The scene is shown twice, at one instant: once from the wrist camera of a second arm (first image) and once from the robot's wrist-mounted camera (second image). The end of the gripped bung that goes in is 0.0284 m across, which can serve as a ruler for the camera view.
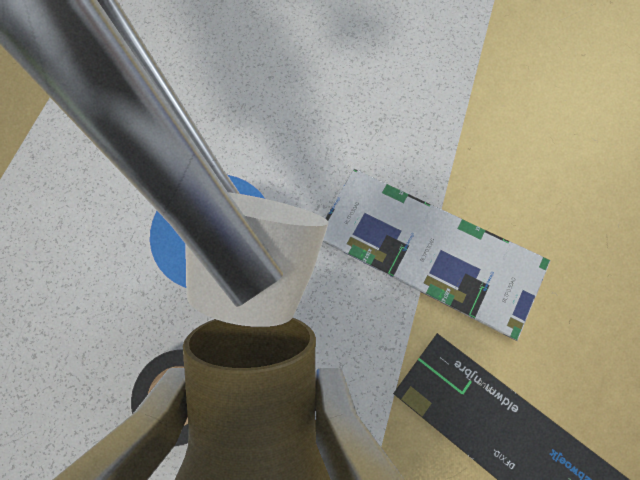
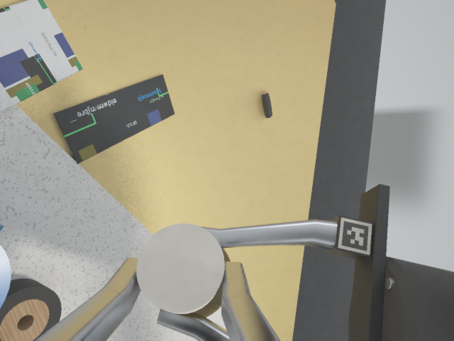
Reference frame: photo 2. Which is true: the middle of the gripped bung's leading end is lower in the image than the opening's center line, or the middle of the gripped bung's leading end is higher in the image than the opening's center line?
lower
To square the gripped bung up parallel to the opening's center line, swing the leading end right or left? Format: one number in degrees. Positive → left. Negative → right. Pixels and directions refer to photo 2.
-1
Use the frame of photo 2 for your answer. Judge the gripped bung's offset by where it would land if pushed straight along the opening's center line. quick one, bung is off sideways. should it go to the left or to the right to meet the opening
to the left
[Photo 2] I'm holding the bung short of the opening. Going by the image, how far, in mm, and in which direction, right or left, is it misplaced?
4 mm, right
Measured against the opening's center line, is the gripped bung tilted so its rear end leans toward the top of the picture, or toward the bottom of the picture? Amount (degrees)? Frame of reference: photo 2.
up, 13°
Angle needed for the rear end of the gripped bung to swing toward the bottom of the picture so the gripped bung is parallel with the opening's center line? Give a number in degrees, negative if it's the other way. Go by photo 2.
13
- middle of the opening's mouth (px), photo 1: (250, 337)
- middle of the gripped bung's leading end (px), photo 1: (241, 302)
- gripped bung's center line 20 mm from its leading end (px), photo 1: (259, 217)
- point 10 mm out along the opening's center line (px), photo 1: (249, 298)
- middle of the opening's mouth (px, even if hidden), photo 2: (179, 274)
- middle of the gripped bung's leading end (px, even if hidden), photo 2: (185, 279)
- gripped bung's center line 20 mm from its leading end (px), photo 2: (181, 266)
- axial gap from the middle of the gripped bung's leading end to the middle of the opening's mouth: 11 mm
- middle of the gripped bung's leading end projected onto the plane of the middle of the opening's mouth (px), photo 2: (188, 279)
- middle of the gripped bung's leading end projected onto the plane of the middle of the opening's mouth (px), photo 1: (243, 346)
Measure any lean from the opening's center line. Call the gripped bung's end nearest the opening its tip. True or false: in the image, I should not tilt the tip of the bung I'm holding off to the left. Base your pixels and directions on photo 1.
True
